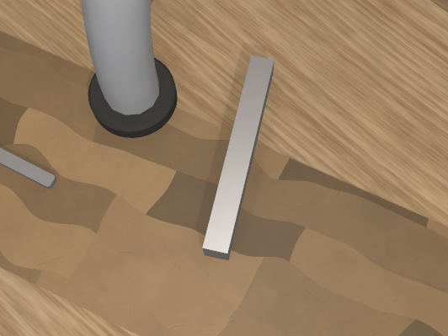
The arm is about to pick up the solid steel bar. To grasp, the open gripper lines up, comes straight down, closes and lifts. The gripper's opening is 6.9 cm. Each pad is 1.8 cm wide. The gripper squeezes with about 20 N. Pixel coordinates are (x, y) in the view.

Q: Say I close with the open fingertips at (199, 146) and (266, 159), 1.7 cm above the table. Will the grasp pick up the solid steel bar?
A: Yes.
